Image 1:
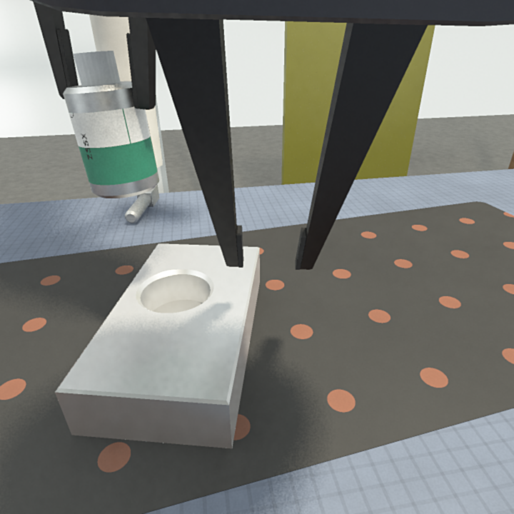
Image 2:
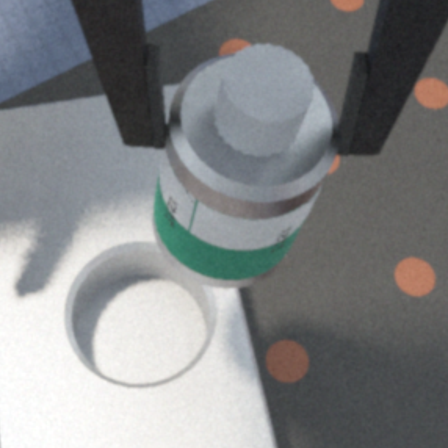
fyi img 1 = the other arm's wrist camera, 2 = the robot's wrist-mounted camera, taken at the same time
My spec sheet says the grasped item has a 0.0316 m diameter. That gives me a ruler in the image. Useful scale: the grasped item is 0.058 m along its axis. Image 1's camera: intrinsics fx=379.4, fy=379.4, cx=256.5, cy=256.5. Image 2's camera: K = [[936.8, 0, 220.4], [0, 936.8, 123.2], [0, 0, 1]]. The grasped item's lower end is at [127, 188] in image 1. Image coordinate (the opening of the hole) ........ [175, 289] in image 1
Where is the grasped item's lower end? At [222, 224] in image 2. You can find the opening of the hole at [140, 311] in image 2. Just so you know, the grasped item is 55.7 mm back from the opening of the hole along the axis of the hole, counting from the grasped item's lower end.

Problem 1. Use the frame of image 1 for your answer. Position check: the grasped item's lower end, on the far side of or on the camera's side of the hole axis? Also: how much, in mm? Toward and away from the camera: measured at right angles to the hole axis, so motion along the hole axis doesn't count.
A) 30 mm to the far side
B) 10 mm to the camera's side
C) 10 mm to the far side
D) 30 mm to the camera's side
C
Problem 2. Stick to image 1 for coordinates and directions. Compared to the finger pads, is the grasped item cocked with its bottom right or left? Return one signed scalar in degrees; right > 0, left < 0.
7
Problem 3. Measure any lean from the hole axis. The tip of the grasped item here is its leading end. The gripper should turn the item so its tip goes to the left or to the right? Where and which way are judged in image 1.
So the tip goes to the left.
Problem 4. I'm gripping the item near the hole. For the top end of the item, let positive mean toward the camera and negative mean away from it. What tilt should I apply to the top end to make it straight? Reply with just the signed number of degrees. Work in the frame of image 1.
2
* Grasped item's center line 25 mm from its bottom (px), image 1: [114, 135]
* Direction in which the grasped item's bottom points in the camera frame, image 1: [0.08, 0.88, 0.47]
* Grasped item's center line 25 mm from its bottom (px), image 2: [239, 172]
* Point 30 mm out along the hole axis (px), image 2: [140, 270]
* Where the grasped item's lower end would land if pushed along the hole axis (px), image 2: [208, 309]
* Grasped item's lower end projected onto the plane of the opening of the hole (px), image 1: [145, 284]
